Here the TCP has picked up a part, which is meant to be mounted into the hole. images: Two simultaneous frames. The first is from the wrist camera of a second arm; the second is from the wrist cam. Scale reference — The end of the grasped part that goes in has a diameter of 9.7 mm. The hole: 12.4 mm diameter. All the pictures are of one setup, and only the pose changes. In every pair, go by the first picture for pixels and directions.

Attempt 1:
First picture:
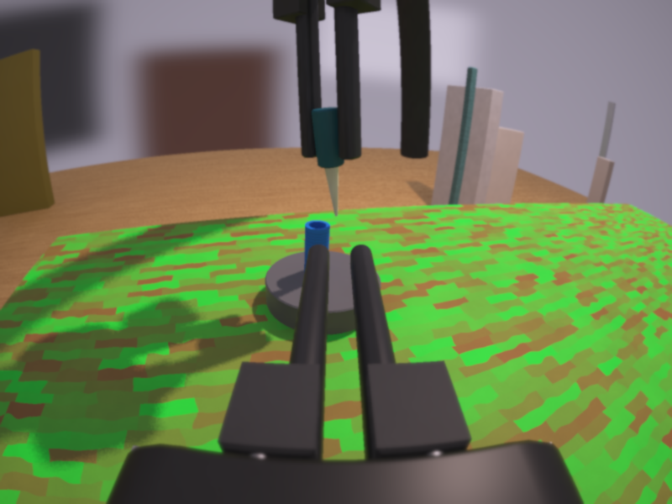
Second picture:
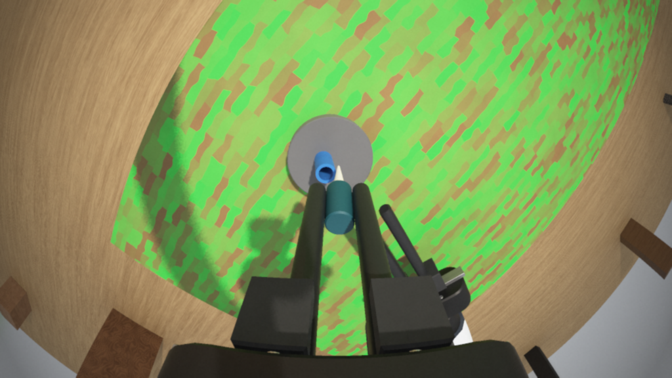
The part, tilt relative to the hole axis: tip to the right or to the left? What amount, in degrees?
9° right
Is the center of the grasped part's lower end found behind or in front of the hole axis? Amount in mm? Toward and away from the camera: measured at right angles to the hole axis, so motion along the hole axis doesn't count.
1.7 mm behind
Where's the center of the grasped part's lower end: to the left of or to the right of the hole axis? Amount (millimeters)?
12.7 mm right
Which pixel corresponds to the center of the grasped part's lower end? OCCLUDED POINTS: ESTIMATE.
(336, 215)

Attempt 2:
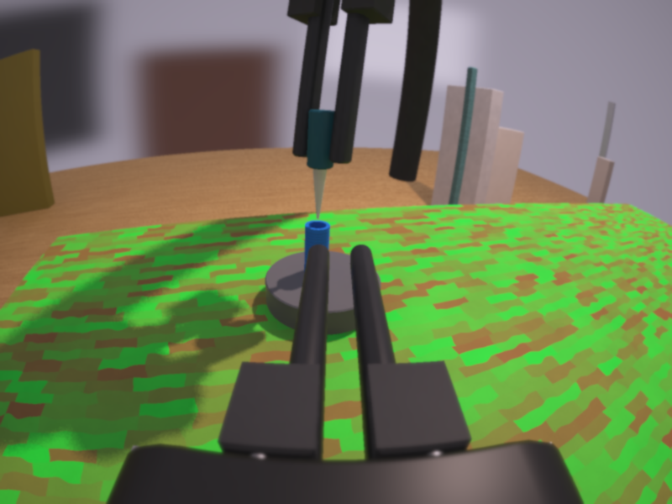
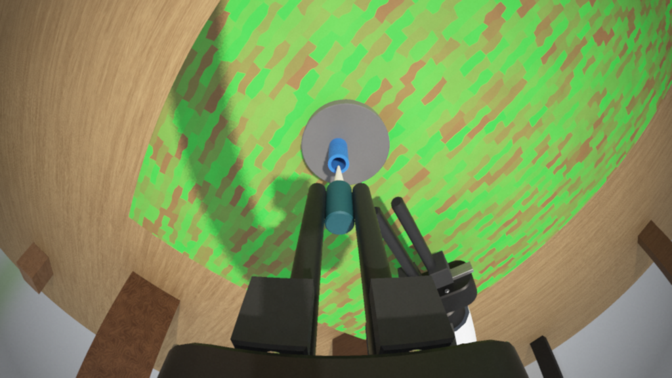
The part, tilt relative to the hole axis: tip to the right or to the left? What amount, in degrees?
0°
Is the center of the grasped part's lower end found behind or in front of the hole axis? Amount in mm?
0.0 mm
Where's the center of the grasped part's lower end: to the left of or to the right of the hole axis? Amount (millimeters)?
0.0 mm
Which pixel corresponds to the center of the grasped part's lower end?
(317, 218)
